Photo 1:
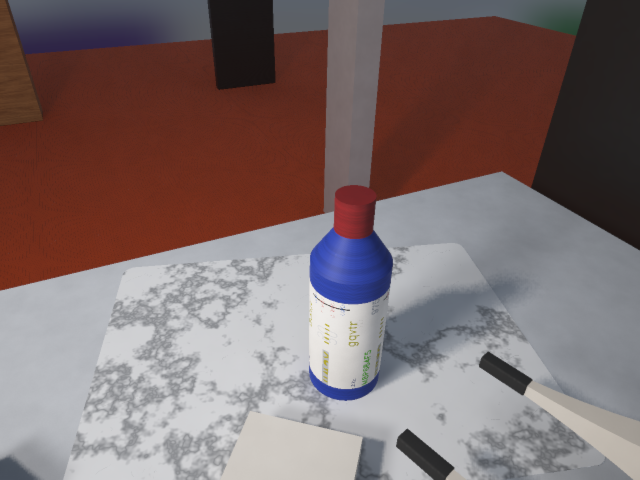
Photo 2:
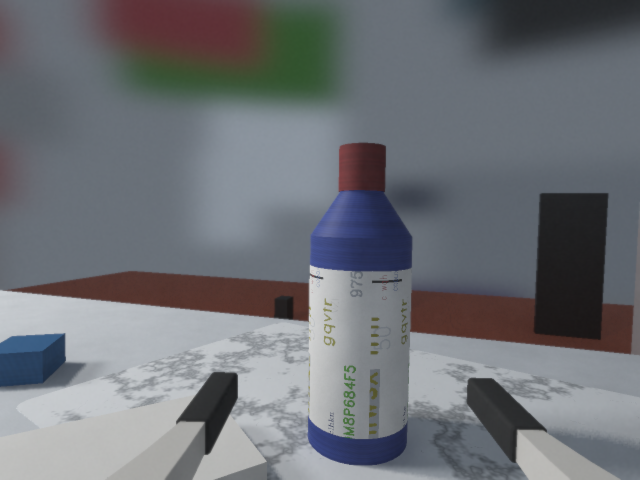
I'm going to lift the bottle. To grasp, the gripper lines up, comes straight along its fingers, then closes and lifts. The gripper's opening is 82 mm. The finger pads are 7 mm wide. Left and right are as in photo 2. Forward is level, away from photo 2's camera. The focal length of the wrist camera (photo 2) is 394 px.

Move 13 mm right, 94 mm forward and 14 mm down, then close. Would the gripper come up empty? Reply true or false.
false

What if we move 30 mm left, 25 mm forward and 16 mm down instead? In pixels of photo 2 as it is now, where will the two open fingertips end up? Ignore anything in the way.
(179, 396) and (371, 401)

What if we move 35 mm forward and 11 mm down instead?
(254, 378) and (436, 382)
